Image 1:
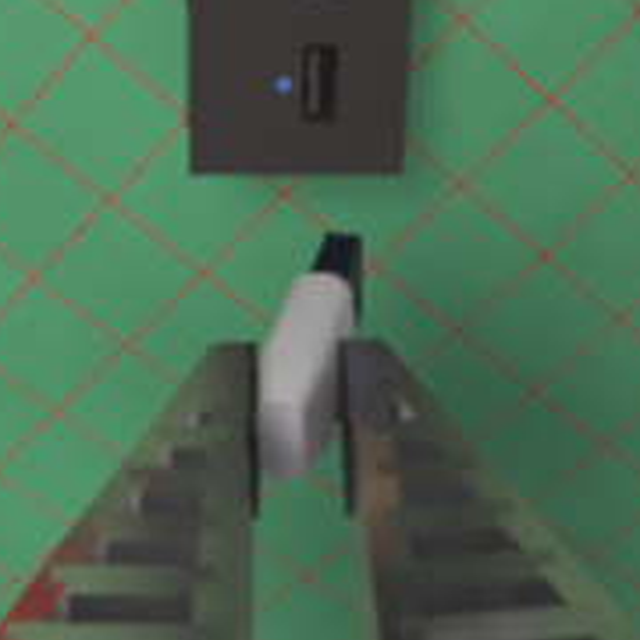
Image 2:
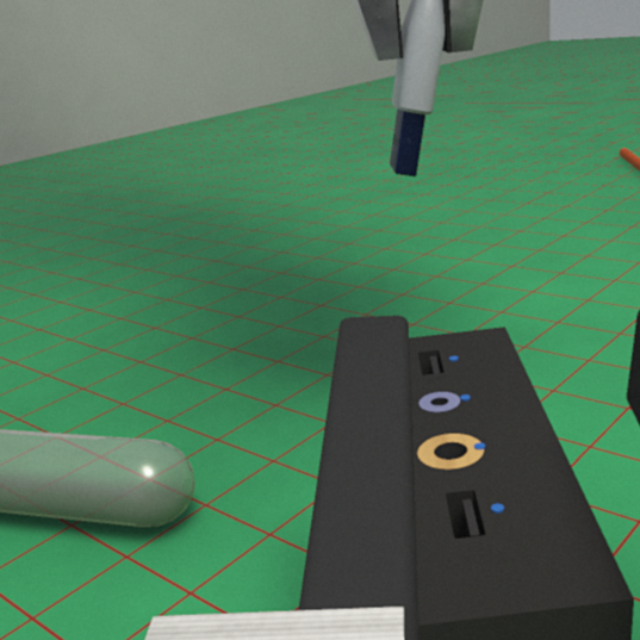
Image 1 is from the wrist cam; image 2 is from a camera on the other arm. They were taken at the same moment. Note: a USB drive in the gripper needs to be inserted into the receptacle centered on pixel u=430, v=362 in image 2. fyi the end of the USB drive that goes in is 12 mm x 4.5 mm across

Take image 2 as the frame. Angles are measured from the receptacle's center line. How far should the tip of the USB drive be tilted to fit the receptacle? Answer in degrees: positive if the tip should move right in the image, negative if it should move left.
+14.2°
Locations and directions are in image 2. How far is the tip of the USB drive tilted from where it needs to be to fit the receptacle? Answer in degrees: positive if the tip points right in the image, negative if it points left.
-14.2°
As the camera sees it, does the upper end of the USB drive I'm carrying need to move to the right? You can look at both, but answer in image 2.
No
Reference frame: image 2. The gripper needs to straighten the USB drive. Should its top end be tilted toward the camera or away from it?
toward
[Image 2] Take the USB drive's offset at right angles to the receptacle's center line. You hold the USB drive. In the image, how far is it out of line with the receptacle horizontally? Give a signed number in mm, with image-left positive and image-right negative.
+2 mm
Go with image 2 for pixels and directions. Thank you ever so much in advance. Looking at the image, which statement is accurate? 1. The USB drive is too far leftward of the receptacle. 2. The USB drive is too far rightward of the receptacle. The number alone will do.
1
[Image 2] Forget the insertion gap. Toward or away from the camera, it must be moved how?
Toward the camera
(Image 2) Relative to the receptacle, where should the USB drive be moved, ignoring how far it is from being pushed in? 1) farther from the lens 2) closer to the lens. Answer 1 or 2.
2
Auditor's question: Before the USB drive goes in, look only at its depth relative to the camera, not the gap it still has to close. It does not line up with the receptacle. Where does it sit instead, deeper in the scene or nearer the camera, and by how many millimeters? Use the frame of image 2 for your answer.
Deeper in the scene, 8 mm
